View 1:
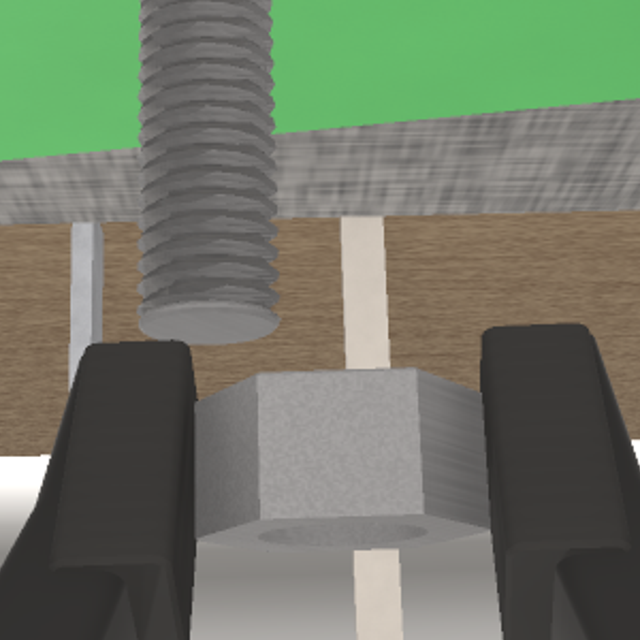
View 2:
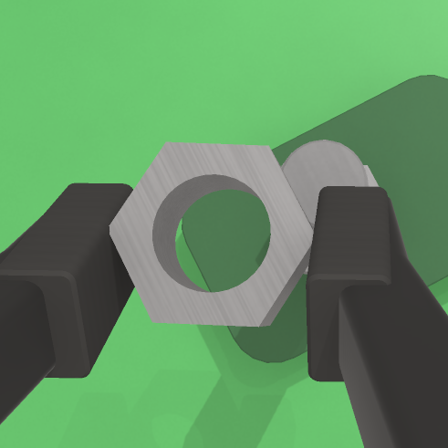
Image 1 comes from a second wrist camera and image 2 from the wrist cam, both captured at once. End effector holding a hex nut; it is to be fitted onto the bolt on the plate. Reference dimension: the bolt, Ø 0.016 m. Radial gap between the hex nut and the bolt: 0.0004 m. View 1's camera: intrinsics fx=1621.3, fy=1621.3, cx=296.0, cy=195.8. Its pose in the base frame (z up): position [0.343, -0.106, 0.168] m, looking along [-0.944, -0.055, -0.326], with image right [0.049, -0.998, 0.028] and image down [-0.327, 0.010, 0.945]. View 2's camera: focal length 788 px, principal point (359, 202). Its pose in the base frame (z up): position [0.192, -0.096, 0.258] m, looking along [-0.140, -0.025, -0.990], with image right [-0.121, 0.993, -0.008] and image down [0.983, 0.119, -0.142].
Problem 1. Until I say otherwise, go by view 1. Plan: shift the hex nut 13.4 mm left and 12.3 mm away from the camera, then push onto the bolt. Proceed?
Yes. It's already straight, so go ahead.
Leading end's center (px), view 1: (337, 397)
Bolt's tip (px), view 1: (208, 329)
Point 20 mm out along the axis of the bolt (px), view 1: (210, 513)
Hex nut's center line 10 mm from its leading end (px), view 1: (341, 497)
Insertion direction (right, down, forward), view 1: [-0.03, -0.95, 0.33]
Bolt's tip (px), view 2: (322, 182)
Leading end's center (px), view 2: (228, 241)
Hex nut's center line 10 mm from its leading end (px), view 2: (216, 235)
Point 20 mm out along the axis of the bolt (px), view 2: (315, 160)
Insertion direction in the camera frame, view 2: [0.01, 0.14, 0.99]
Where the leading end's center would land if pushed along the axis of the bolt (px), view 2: (238, 247)
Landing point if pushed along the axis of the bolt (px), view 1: (334, 296)
